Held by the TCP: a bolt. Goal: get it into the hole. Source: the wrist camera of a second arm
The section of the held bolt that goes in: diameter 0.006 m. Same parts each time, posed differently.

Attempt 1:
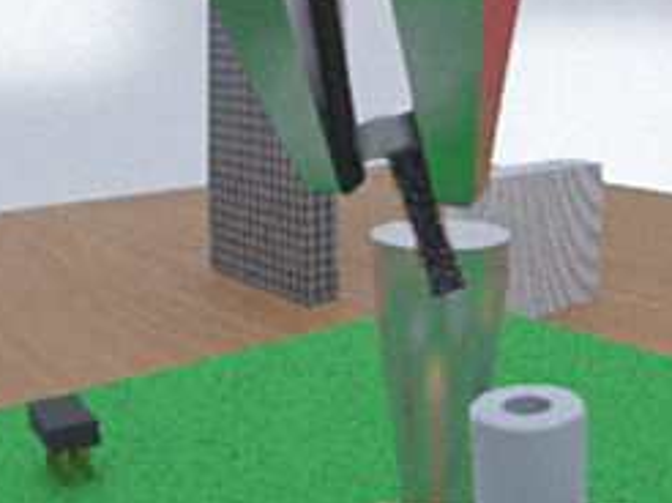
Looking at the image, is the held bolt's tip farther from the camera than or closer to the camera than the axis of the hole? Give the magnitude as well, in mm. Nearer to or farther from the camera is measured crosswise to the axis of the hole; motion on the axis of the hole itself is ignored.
2 mm closer

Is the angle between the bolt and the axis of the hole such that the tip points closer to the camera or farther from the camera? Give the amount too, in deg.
10 degrees closer
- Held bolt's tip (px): (450, 294)

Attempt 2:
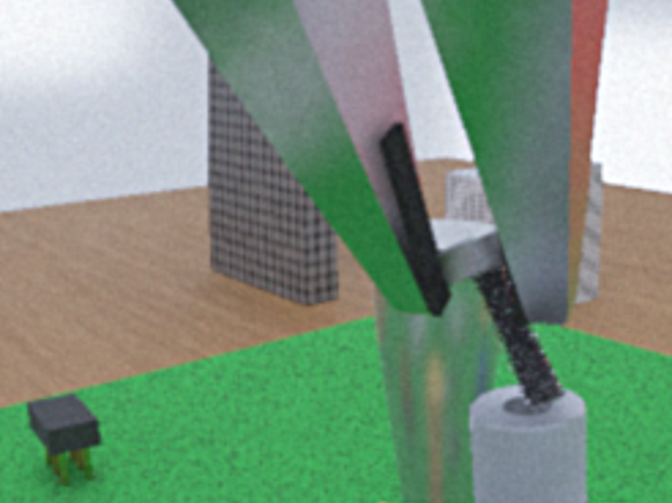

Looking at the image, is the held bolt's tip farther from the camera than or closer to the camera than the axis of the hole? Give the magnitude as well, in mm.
3 mm closer

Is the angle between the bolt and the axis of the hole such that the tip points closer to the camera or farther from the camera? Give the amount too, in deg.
15 degrees closer
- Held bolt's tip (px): (548, 403)

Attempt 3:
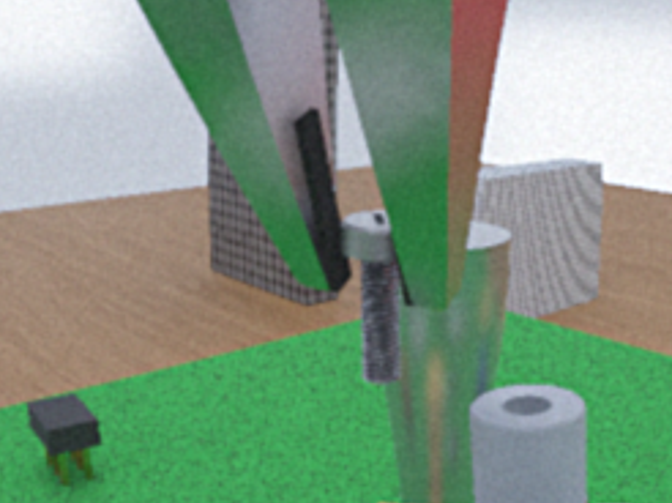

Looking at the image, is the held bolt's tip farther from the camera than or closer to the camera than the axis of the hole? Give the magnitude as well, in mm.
14 mm farther

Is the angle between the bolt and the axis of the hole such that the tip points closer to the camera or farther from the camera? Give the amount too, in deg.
3 degrees farther
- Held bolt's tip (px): (381, 377)
